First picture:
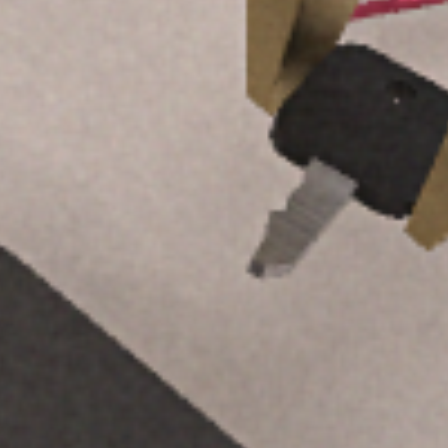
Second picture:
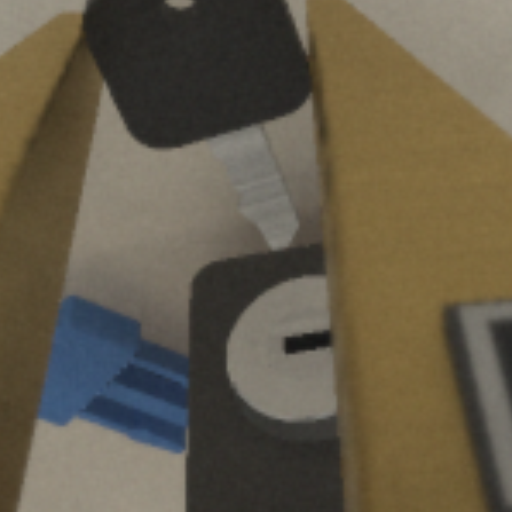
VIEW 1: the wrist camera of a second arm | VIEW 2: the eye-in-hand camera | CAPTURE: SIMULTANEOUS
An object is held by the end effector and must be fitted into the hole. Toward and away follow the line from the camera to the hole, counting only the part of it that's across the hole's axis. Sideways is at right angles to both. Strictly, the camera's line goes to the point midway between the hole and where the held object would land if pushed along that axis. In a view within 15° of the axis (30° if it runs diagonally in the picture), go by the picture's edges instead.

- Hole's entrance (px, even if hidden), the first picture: (116,409)
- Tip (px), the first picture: (255,269)
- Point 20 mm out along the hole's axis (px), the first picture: (220,315)
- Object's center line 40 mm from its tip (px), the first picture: (399,98)
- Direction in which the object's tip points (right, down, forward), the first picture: [-0.61, 0.59, -0.53]
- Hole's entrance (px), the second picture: (308,342)
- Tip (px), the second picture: (280,241)
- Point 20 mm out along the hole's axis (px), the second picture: (288,251)
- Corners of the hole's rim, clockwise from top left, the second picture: (283,337), (332,329), (334,346), (284,355)
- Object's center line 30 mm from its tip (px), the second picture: (206,65)
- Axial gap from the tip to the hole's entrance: 26.5 mm
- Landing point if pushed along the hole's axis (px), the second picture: (308,364)
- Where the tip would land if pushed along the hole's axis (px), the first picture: (117,392)

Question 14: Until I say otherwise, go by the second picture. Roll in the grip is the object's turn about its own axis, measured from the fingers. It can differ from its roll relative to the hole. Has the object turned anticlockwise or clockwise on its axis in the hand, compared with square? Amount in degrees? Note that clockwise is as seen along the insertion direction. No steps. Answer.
Anticlockwise, 1°

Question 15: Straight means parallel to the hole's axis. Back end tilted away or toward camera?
away

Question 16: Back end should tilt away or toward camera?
toward

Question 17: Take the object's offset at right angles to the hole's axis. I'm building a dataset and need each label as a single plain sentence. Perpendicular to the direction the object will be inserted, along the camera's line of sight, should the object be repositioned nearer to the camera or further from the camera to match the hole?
It should be repositioned further from the camera.

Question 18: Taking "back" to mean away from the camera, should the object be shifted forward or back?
back

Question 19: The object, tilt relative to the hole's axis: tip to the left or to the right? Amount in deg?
Right, 8°

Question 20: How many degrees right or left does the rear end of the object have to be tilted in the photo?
8° right.

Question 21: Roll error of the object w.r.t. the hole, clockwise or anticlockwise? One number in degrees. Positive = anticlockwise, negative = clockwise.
+1
